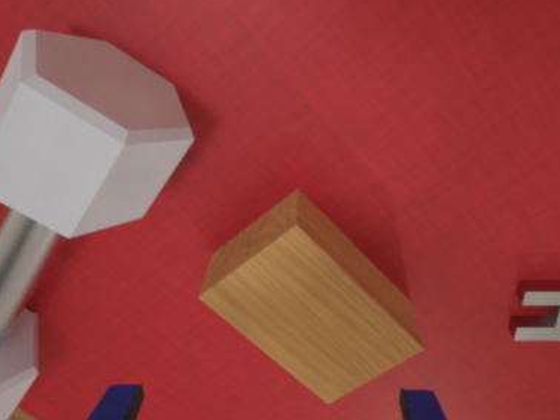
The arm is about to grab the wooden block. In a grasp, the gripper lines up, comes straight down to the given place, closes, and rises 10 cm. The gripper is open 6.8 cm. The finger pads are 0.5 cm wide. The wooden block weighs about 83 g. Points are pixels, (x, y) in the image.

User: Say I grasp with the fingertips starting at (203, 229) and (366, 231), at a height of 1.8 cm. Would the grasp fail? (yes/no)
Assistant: yes
